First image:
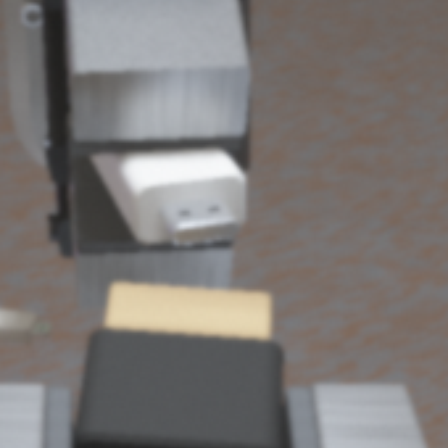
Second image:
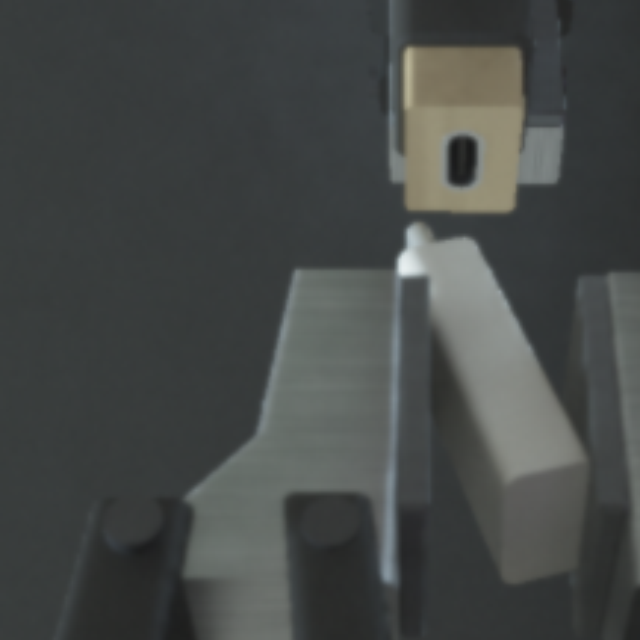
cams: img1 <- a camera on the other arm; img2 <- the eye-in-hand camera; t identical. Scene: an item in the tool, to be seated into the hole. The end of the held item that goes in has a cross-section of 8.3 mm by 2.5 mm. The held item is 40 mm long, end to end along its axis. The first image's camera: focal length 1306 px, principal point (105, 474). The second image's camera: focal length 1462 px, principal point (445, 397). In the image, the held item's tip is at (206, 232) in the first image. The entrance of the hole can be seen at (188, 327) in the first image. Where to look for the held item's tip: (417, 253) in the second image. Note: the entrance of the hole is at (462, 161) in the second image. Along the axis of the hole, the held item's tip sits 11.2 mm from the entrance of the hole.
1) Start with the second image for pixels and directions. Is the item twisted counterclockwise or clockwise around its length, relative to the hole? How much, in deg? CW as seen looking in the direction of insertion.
Clockwise, 1 degree

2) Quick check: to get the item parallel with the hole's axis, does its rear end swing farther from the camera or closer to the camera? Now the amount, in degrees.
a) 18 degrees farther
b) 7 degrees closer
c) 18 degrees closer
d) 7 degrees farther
a

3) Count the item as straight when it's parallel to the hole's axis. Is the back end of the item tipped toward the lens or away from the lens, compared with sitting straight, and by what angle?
Toward the lens, 18°

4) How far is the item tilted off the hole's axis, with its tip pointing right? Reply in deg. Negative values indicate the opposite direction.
-17

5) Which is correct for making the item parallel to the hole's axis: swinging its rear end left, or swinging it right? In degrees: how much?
Left, 17 degrees

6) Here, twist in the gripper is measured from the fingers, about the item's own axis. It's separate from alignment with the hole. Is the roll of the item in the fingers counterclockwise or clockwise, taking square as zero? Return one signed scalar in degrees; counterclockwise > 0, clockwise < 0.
1

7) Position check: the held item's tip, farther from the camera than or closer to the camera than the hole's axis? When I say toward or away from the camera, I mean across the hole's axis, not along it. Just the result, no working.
Farther

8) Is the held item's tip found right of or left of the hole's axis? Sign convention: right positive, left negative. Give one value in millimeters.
-4.8

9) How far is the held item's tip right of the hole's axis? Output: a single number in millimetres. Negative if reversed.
-4.8
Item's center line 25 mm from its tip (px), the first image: (155, 157)
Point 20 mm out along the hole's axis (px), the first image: (198, 215)
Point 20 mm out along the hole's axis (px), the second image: (464, 318)
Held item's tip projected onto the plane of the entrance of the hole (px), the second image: (418, 168)
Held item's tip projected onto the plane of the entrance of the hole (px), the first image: (201, 297)
